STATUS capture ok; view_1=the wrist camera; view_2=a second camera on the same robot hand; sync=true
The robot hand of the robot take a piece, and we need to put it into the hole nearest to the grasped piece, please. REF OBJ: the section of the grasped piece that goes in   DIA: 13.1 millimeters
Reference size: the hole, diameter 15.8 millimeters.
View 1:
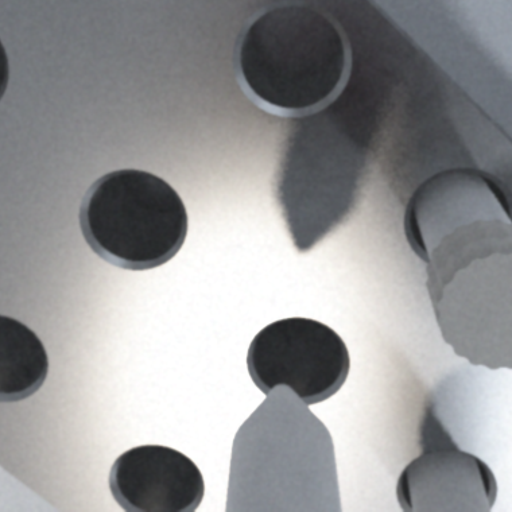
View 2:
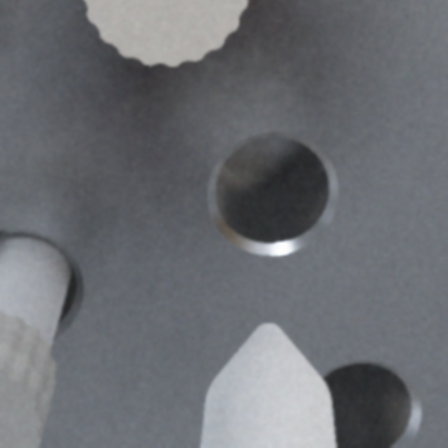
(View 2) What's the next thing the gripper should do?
Swing the piece's tail end 5° right, pivoting on its tip. Move the piece 3 mm right and 8 mm towards the camera. Then guide it straight in.
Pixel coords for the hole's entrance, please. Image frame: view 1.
[297, 362]
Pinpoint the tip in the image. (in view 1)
[281, 394]
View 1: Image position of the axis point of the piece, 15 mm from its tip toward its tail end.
[282, 469]
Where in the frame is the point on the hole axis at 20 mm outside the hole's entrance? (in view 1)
[294, 447]
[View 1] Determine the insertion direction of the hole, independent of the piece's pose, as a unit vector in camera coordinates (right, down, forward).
[0.05, -0.28, 0.96]
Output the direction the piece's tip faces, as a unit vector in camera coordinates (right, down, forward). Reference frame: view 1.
[0.00, -0.22, 0.98]
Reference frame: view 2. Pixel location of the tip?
[268, 335]
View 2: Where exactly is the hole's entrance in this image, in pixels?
[273, 194]
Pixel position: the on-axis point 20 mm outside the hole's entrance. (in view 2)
[287, 273]
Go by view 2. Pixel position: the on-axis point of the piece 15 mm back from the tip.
[268, 432]
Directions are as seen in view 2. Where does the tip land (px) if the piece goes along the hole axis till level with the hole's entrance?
[258, 250]
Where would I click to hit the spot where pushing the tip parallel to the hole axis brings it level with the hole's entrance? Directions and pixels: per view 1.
[287, 319]
